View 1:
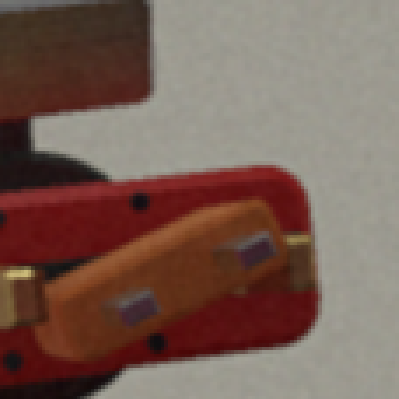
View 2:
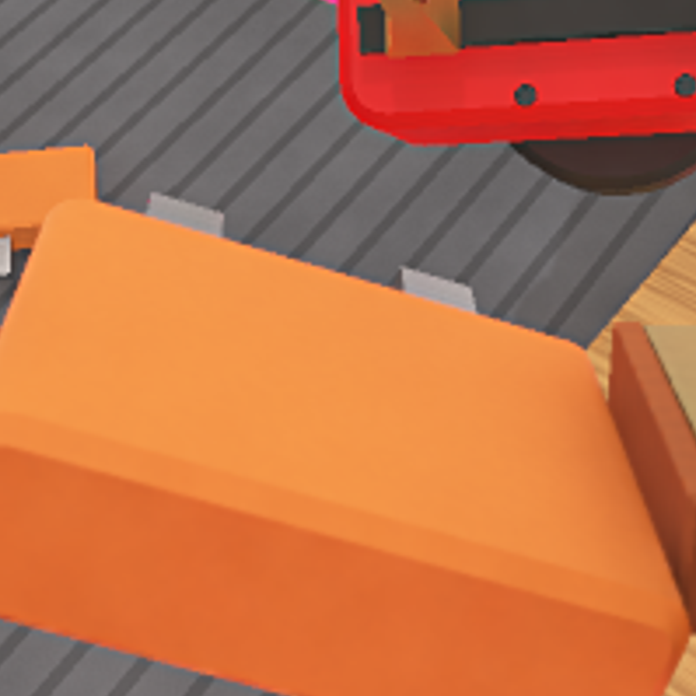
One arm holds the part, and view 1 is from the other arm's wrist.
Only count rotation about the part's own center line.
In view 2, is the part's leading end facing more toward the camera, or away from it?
Away

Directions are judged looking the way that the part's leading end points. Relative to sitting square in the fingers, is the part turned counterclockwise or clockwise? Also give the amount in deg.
19° clockwise

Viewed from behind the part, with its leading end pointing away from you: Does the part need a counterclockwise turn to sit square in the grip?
Yes

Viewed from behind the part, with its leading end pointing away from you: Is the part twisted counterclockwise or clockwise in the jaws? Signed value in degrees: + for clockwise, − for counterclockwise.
19
